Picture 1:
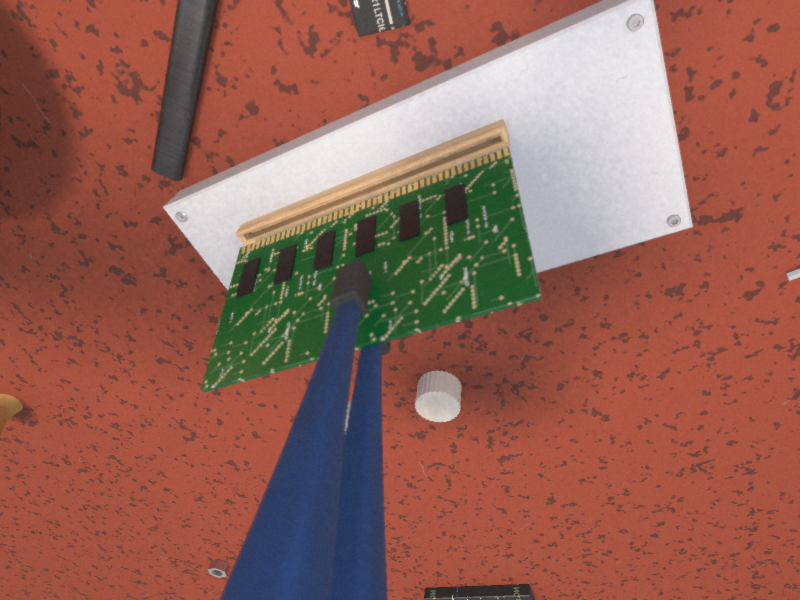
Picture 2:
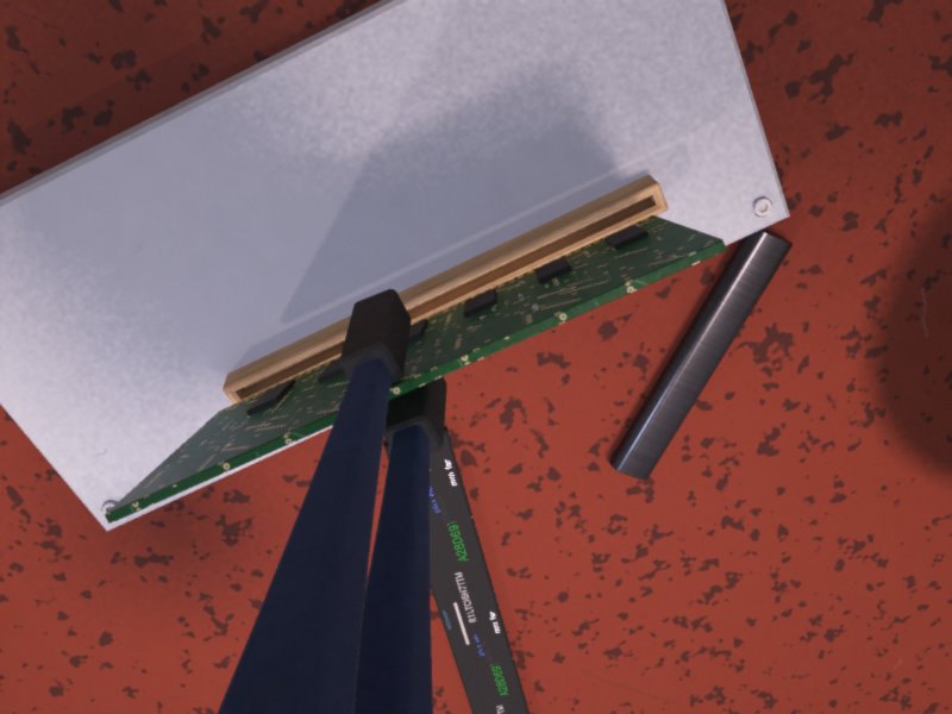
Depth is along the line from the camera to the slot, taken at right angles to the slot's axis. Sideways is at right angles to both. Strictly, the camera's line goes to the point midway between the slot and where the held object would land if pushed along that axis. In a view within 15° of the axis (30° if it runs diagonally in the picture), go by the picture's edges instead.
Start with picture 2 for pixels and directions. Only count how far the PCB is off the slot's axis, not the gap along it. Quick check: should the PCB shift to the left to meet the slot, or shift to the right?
It should shift to the right.
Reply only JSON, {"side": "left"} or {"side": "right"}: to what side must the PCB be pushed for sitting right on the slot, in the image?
{"side": "right"}
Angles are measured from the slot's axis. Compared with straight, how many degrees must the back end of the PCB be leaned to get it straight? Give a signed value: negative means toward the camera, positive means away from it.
+14°
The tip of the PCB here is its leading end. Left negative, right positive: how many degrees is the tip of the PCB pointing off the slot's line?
5°
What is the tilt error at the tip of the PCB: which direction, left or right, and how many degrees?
Right, 5°
